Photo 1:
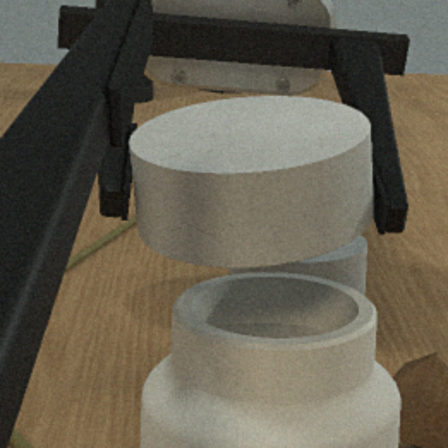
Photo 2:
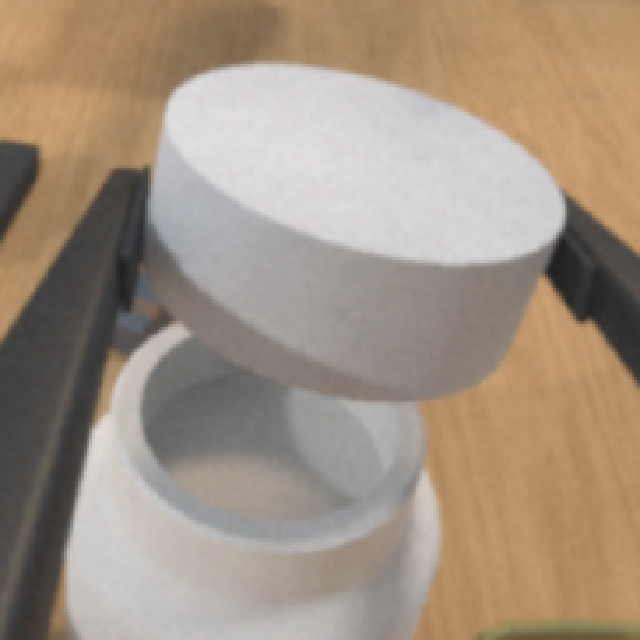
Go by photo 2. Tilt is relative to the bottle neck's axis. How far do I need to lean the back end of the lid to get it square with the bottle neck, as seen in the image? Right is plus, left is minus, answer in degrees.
-5°
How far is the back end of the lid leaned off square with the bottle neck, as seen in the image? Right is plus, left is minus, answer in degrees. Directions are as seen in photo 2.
5°
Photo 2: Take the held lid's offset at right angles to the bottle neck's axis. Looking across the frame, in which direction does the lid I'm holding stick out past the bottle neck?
To the right.
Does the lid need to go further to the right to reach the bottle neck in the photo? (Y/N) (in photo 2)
N
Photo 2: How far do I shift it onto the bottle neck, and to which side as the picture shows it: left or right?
5 mm to the left
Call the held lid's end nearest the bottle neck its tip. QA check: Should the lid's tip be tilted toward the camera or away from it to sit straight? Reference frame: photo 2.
The tip should be tilted 7° away from the camera.
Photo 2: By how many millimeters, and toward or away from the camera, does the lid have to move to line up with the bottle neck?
6 mm toward the camera.
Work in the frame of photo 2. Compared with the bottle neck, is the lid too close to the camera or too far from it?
Too far
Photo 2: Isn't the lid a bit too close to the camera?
No
